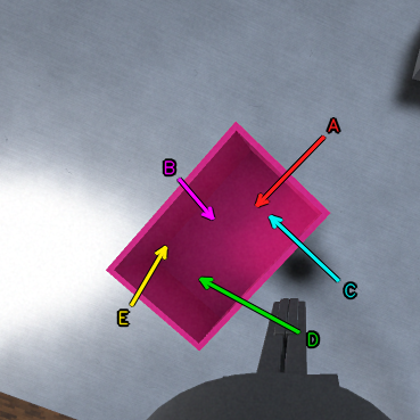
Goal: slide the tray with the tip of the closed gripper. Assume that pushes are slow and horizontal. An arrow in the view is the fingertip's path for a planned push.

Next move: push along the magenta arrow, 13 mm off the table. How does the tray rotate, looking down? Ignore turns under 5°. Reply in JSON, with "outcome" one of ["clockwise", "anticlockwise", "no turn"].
{"outcome": "no turn"}
